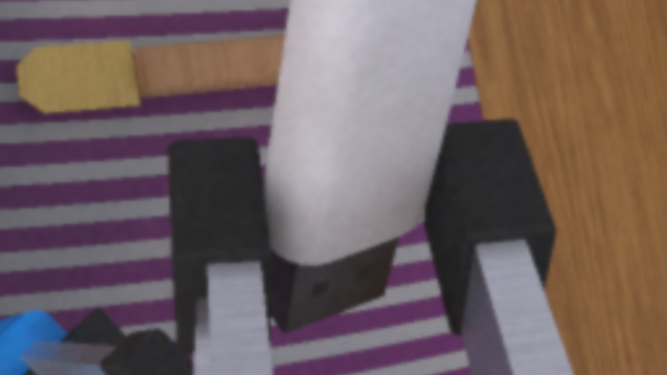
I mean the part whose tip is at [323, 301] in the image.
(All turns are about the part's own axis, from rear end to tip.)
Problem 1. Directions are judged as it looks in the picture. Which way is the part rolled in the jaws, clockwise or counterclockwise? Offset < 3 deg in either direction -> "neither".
Counterclockwise
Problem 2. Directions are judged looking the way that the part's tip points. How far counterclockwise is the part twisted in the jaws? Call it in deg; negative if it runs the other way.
25
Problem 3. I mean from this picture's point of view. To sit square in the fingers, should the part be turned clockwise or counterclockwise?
Clockwise
